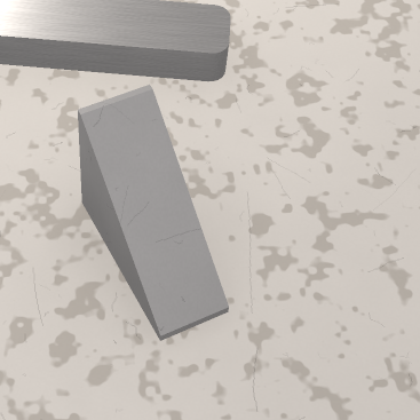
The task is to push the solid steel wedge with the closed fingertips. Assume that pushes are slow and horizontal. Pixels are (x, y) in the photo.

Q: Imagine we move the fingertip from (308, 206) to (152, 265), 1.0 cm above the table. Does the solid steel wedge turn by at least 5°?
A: Yes
